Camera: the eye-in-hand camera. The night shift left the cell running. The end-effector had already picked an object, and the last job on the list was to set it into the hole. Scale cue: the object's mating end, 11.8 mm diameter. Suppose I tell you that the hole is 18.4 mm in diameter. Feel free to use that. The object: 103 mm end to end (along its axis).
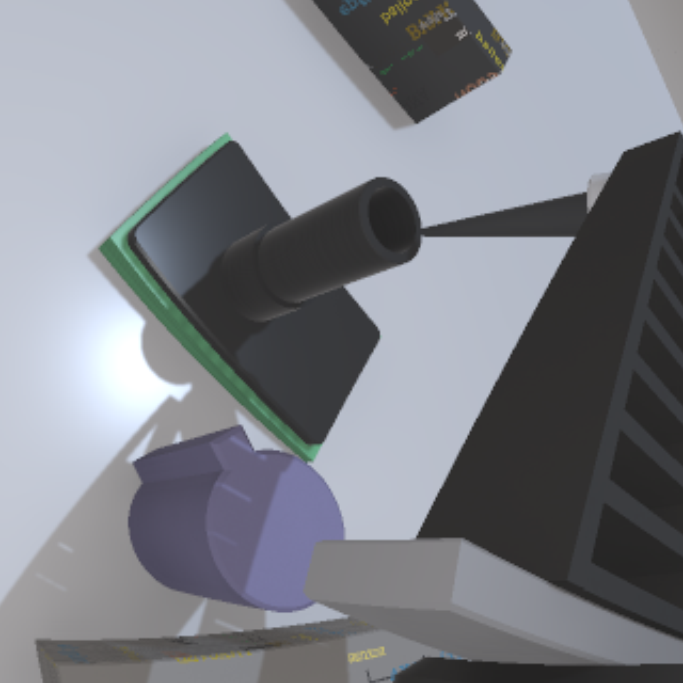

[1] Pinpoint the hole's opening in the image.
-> [392, 219]
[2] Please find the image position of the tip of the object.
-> [423, 232]
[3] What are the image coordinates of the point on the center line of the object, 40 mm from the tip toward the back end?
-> [564, 216]
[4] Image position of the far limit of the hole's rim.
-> [412, 212]
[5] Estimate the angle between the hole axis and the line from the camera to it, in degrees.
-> 49 degrees
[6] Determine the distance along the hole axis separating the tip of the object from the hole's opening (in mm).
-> 3.6 mm
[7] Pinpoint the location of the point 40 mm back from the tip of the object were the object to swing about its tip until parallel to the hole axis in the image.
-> [543, 187]
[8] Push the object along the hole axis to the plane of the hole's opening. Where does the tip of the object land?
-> [414, 235]
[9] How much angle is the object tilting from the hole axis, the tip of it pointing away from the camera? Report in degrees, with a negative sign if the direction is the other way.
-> -13
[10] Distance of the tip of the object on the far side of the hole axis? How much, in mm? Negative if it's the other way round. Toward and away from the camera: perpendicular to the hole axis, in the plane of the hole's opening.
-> 6.3
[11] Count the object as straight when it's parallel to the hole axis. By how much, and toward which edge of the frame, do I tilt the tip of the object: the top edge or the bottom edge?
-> 13° toward the bottom edge
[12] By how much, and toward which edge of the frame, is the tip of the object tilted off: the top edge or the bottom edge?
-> 13° toward the top edge
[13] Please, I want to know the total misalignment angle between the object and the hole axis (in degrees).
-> 18 degrees
